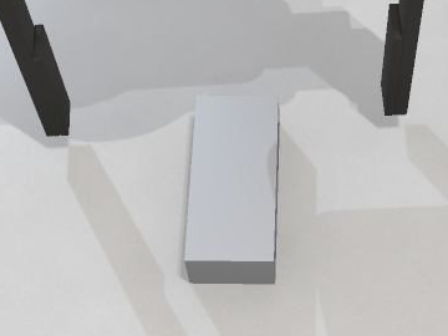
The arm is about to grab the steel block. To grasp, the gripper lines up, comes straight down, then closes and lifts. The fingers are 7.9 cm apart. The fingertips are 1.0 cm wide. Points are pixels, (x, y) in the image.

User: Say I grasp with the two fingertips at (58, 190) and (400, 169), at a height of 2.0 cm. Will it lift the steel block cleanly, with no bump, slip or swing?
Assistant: No.
